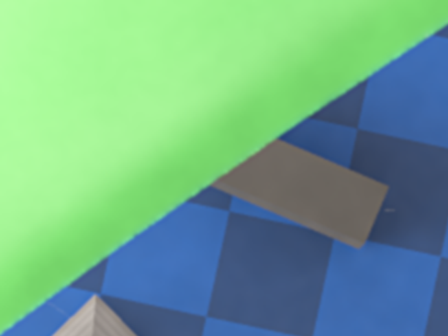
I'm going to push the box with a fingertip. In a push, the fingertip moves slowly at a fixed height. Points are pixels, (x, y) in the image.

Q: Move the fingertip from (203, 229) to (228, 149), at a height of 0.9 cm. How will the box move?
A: It slides, and turns clockwise by about 30° (seen from above).
